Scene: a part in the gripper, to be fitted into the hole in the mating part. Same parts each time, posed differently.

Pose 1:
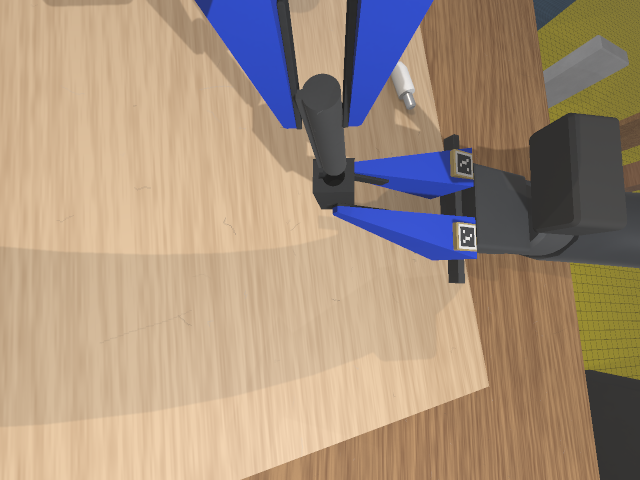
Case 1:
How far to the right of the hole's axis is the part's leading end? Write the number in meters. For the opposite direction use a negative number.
+0.0014

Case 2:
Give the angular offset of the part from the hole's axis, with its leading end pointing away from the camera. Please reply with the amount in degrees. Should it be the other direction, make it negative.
0.0

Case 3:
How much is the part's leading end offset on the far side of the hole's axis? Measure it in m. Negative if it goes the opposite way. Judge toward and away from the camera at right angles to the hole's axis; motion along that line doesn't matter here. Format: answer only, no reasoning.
+0.0010

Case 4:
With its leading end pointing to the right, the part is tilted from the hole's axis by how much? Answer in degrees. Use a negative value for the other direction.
0.0
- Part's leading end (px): [334, 164]

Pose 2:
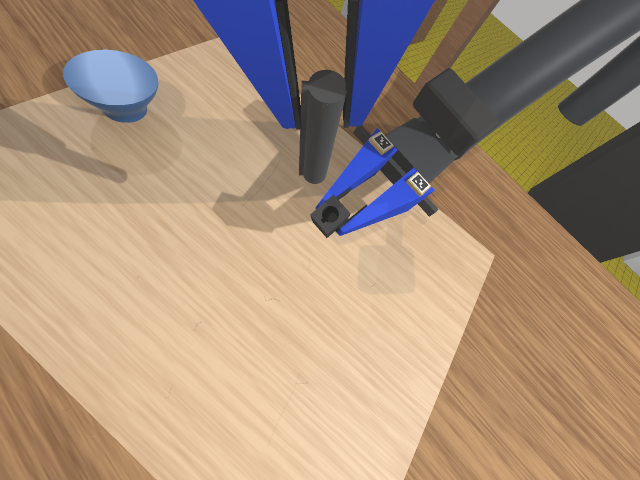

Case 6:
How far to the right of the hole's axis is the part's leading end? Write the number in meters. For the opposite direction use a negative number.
-0.0078

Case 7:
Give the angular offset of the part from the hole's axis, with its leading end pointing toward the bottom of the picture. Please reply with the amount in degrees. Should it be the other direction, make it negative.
+9.4

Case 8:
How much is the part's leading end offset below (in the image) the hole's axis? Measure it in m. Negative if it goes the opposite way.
-0.0092

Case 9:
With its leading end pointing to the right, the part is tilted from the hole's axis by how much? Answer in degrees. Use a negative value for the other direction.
-6.3
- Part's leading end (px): [314, 172]

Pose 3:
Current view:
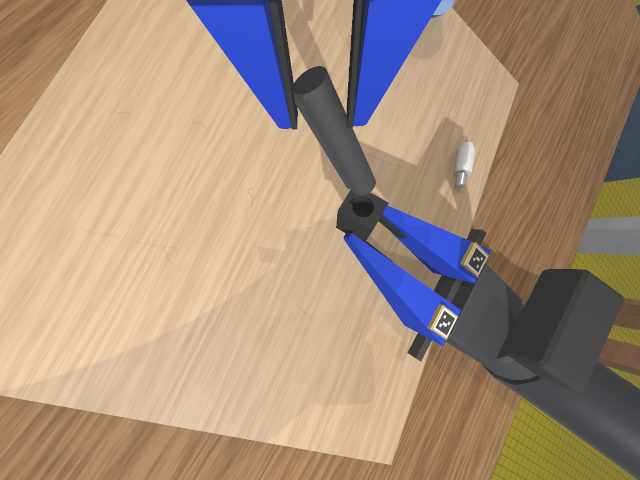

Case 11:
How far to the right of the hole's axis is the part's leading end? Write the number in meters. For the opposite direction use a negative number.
-0.0030

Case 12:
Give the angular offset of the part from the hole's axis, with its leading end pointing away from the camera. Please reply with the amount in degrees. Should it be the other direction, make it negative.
-6.9

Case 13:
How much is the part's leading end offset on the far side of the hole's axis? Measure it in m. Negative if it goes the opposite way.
+0.0006

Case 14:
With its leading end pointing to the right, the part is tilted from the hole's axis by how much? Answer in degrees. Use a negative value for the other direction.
+26.8
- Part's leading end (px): [363, 184]

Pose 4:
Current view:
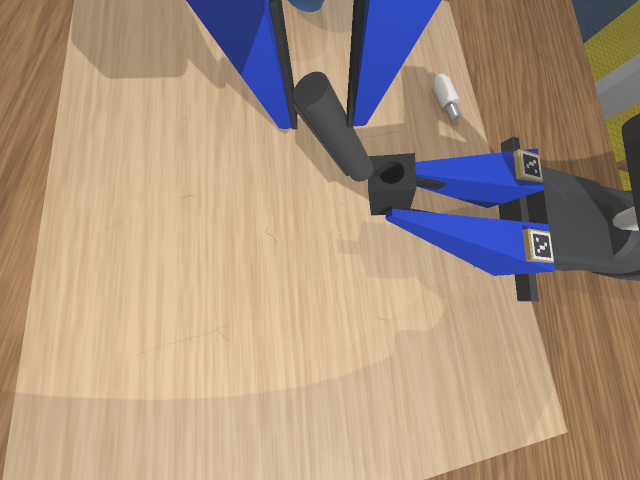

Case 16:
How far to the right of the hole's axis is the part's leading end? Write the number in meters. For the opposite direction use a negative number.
-0.0127

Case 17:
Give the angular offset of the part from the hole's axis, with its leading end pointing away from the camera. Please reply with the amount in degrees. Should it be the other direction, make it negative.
-1.2

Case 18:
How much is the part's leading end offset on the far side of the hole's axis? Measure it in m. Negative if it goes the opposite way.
-0.0003

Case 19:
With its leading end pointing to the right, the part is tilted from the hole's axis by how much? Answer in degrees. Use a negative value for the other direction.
+12.0
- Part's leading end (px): [361, 170]

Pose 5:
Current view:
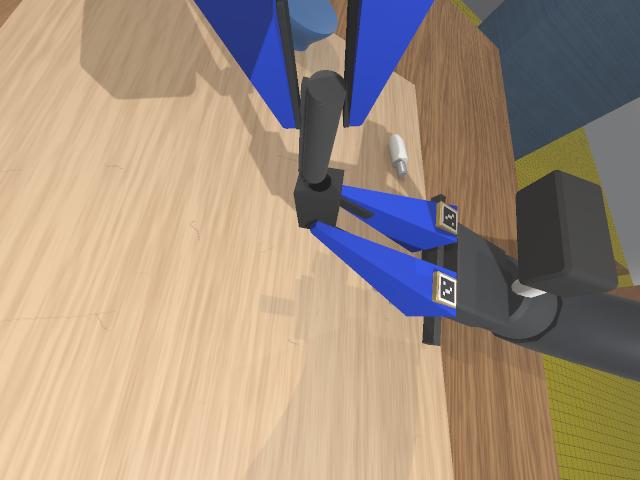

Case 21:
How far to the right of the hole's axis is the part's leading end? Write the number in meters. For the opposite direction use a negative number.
-0.0022

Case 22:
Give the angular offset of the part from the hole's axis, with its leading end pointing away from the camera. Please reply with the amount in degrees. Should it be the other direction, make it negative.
+9.5

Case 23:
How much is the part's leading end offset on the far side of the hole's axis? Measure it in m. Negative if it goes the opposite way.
+0.0019

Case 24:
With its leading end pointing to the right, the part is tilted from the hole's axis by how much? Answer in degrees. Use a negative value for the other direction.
-5.0
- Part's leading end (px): [314, 172]

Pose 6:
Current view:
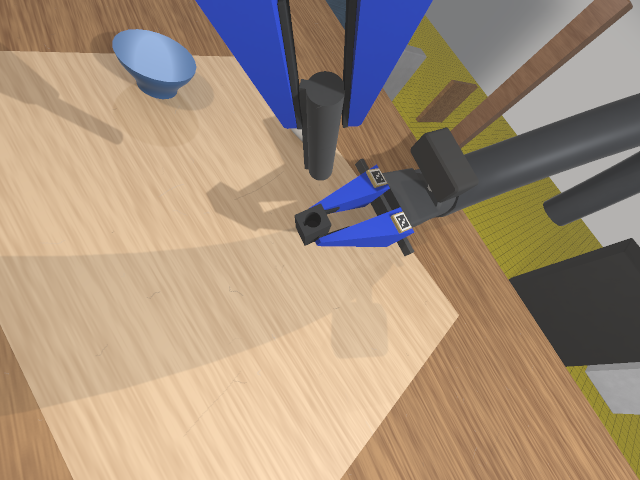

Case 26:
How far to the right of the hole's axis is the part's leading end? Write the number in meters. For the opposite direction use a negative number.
+0.0003

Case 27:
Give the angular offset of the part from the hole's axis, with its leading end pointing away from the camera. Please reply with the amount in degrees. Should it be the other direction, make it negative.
+1.1

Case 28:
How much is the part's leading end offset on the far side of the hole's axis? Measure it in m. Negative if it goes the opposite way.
+0.0040

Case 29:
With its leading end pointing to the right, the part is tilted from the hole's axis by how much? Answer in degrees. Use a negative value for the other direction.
+1.9
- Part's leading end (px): [320, 169]

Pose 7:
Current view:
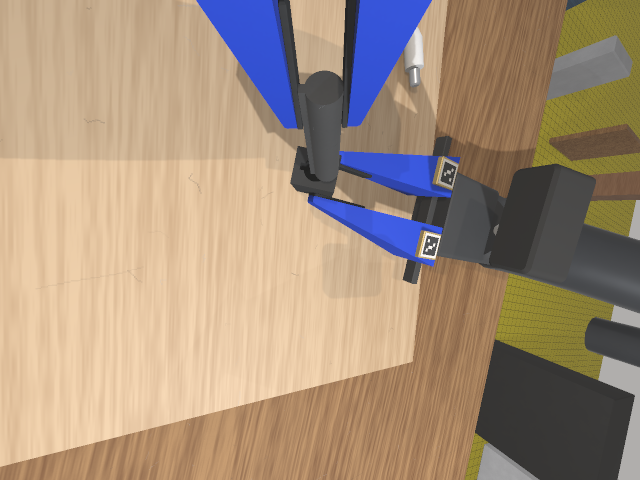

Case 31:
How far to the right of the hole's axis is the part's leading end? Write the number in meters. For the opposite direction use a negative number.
+0.0047

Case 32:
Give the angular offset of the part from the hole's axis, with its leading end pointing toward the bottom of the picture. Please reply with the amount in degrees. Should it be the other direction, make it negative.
+15.7

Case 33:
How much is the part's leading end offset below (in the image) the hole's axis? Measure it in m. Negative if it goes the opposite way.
+0.0008

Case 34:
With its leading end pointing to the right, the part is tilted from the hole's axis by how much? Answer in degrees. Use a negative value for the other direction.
+2.0
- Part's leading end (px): [326, 170]

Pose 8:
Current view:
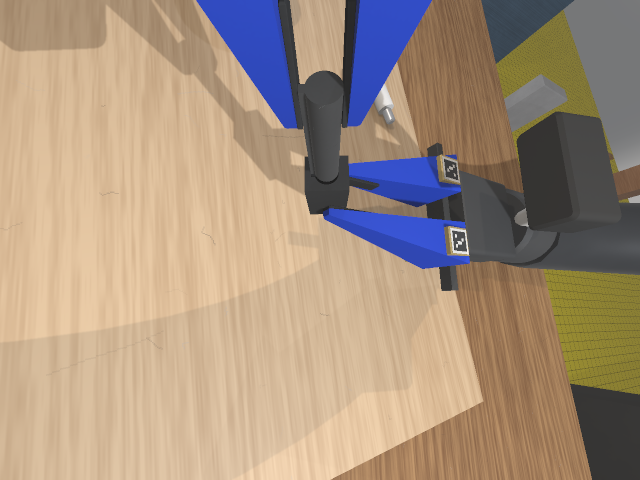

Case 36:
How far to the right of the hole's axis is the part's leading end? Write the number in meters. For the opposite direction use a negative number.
0.0000

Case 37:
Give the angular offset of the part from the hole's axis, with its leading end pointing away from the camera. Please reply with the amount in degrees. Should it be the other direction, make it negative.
0.0

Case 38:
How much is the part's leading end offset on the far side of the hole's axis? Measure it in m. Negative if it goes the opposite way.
0.0000

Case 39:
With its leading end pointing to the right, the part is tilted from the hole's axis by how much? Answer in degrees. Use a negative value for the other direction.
0.0
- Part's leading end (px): [326, 170]
